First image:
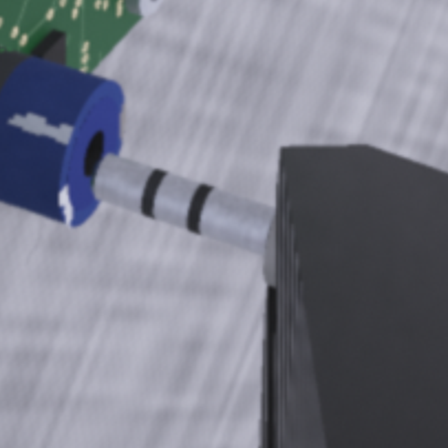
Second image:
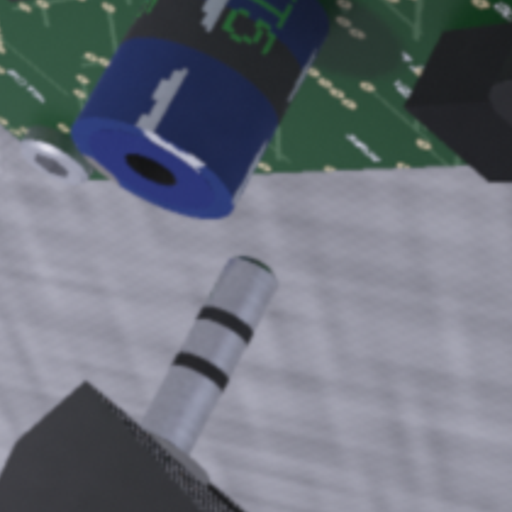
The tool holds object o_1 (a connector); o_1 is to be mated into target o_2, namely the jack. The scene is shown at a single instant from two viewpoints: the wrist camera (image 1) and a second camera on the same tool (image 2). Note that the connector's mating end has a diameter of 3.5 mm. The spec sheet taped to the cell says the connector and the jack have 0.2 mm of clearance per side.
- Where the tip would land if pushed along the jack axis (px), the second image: (286,210)
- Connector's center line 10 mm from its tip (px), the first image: (227,217)
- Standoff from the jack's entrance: 4.4 mm
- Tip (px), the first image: (98,174)
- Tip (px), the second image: (256,266)
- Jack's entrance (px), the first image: (93,153)
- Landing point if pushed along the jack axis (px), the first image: (44,156)
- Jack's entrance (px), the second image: (150,169)
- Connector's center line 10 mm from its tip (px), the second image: (186,398)

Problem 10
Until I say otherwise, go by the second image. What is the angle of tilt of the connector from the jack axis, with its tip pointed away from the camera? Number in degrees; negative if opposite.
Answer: 0

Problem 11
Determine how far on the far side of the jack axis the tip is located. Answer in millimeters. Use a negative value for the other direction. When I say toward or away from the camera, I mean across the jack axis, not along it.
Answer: -4.7

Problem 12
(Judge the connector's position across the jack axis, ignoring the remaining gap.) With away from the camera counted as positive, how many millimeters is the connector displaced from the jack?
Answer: -4.7 mm

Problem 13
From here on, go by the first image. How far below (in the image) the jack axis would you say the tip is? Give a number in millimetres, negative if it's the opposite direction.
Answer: 1.4

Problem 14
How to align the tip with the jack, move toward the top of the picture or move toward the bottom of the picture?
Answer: Up
